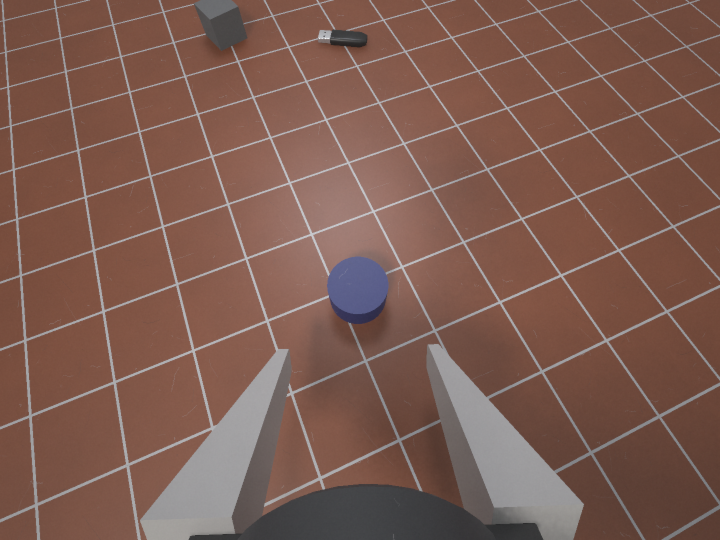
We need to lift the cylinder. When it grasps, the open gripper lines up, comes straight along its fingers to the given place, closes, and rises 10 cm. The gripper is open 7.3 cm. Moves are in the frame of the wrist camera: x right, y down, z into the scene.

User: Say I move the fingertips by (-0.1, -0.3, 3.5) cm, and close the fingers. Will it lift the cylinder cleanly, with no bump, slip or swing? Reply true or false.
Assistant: false
